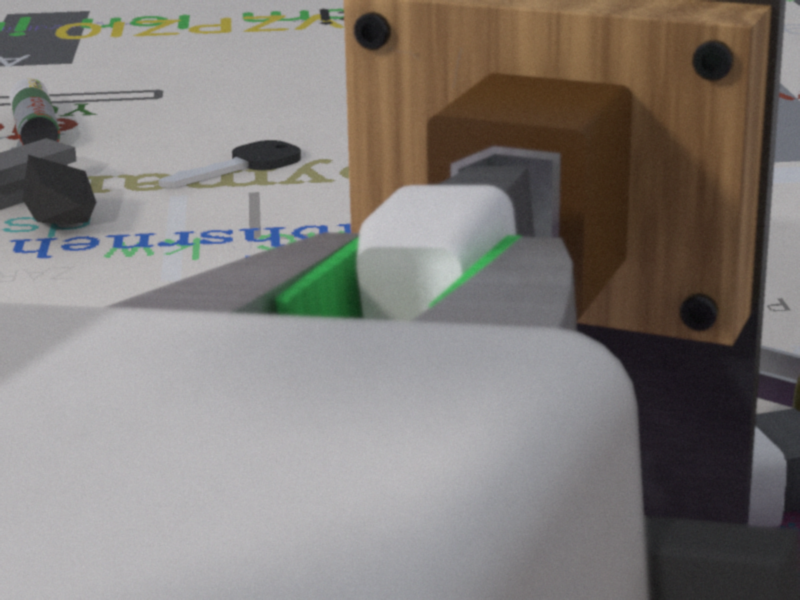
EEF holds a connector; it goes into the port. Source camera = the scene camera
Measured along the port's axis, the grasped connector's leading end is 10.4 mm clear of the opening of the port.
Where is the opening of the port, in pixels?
(504, 219)

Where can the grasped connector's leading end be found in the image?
(486, 233)

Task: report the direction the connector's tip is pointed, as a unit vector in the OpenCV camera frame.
[0.34, -0.38, 0.86]

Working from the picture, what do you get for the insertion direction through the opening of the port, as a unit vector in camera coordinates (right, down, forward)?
[0.39, -0.37, 0.84]

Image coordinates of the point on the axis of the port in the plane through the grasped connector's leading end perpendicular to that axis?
(480, 243)

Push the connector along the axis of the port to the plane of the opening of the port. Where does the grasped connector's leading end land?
(510, 209)

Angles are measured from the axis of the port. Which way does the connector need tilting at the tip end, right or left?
Right

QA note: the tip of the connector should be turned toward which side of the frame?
Right

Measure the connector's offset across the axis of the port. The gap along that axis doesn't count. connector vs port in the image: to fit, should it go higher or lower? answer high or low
low

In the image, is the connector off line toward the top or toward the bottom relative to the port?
Toward the top

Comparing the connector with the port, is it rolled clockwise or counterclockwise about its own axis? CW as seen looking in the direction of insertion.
counterclockwise

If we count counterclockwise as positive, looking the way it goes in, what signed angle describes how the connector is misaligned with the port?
6.0°

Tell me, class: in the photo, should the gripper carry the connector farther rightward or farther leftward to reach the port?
It should carry it farther leftward.
